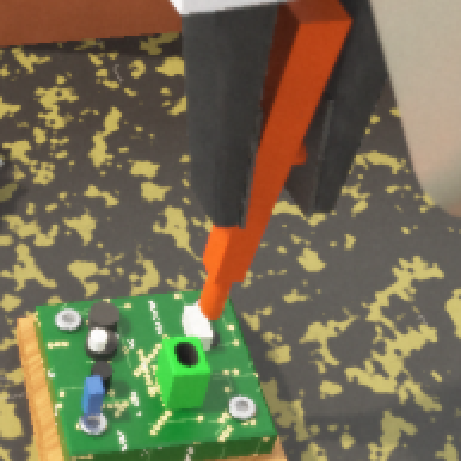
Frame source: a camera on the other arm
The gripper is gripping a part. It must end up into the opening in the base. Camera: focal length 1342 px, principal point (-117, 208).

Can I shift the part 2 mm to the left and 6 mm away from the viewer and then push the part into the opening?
Not yet. That move goes the wrong way. Swing the part's rear end 3 degrees to the left and 5 degrees toward the viewer, pivoting on its tip. Turn it 4 degrees clockwise, as seen from its rear end. Shift the part 2 mm to the left and 6 mm toward the viewer. Then guide it straight in.
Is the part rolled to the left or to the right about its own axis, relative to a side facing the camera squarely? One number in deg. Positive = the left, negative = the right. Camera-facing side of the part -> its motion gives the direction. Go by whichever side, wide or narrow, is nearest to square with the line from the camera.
-34
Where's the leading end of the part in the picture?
(209, 310)
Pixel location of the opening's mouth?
(186, 354)
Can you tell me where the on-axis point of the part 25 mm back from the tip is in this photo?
(243, 212)
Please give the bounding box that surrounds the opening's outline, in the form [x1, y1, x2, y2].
[174, 341, 199, 367]
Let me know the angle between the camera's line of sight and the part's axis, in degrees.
44
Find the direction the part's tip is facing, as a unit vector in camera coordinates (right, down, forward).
[-0.06, 0.71, 0.70]
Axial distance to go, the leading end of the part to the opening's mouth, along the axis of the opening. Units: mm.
7 mm
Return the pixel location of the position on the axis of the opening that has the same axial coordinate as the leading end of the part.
(192, 331)
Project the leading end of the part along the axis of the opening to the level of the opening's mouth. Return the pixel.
(203, 332)
